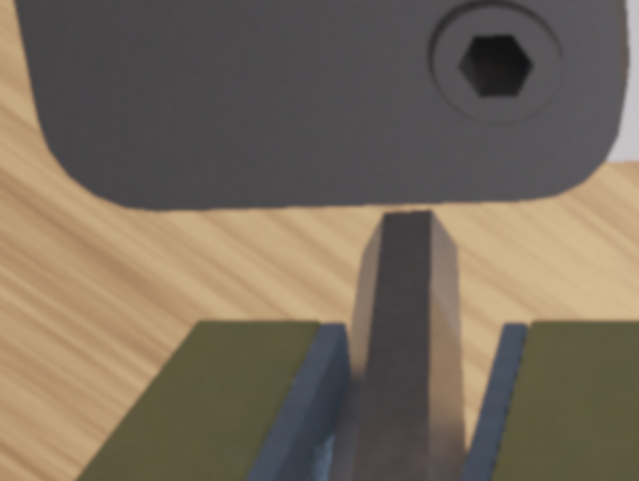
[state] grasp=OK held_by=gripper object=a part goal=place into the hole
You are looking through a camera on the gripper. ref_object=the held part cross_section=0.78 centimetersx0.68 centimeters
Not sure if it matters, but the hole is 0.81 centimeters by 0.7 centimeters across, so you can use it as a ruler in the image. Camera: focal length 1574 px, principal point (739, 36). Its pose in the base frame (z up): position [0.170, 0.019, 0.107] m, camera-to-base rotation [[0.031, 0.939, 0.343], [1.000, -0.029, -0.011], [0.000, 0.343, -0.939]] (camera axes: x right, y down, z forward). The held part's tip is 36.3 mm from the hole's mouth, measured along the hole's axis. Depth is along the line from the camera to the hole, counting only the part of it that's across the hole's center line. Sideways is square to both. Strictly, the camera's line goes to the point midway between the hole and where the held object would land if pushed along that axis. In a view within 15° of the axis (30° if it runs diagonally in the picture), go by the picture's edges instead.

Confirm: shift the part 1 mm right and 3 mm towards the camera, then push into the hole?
No. Tilt the part's rear end 6° left and 13° away from the camera, pivoting on its tip. Then make that move, and push it straight in.

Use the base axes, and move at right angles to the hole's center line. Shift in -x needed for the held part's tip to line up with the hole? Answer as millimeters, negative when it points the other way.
2

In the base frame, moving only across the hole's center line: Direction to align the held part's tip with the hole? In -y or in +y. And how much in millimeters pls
2 mm +y

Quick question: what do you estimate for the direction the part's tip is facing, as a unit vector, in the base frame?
[0.16, -0.19, -0.97]

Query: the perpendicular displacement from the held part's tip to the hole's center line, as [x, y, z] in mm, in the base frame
[-2.0, 2.0, 0.0]
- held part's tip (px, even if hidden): (410, 248)
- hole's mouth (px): (496, 66)
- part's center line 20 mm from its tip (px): (405, 334)
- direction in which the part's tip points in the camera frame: [-0.19, -0.17, 0.97]
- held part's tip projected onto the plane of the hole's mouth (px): (478, 84)
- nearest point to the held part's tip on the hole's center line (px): (432, 225)
